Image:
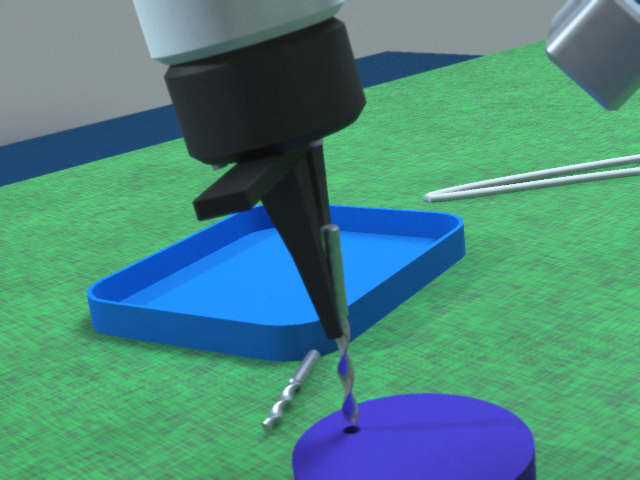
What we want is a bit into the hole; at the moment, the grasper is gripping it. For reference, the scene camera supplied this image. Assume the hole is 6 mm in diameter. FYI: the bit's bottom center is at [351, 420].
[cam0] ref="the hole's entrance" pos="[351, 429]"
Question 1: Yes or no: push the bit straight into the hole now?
Yes. It's lined up and straight, so guide it straight in.
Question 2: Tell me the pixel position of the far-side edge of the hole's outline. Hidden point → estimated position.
[351, 425]
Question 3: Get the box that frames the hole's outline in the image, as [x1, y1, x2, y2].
[342, 425, 360, 434]
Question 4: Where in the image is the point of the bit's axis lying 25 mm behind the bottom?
[343, 351]
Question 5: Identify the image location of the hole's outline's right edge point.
[360, 428]
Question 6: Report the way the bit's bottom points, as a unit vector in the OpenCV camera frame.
[0.11, 0.95, 0.31]
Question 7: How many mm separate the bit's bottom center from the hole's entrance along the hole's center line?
3 mm
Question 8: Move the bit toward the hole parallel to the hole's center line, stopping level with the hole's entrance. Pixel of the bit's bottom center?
[352, 429]
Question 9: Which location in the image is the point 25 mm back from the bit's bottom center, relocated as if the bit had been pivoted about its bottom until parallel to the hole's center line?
[343, 351]
